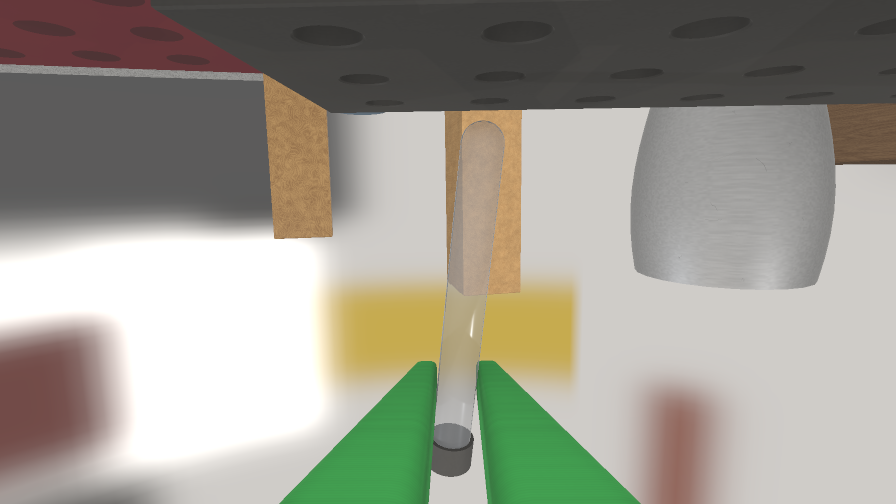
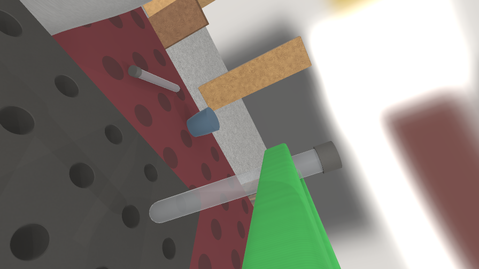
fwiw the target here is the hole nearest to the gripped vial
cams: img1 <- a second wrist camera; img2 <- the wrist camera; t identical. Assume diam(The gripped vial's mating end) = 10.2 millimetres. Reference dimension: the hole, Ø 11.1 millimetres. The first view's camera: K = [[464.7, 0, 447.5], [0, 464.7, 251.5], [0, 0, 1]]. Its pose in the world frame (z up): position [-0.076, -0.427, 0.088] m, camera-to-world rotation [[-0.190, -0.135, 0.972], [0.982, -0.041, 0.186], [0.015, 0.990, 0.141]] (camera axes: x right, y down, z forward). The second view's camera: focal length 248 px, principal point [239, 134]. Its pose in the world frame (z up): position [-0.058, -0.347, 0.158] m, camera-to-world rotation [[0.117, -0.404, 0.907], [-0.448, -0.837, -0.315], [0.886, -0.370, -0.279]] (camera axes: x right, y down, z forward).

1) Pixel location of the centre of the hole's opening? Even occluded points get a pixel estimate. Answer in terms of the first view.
[499, 77]
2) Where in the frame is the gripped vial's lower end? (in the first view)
[485, 120]
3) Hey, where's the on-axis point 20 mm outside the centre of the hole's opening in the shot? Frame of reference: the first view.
[499, 168]
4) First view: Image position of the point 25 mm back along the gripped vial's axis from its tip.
[473, 228]
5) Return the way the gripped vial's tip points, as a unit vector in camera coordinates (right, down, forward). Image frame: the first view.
[0.09, -0.97, -0.23]
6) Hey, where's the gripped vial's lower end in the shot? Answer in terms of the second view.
[151, 214]
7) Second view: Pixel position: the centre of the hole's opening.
[131, 216]
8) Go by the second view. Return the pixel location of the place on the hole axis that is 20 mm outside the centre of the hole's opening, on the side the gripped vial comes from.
[165, 203]
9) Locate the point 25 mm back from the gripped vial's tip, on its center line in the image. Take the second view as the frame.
[198, 199]
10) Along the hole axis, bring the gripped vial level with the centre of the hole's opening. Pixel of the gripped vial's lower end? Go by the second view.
[136, 220]
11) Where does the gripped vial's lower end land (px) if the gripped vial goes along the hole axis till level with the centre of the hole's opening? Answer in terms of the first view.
[484, 77]
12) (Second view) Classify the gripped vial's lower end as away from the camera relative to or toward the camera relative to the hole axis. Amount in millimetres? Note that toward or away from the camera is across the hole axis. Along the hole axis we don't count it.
2.1 mm away
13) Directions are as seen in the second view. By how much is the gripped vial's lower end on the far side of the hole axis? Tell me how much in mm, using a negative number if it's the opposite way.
2.1
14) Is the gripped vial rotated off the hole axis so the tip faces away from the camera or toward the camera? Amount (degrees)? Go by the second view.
8° toward
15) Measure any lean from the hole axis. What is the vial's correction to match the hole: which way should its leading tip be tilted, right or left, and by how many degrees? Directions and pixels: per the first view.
Left, 7 degrees
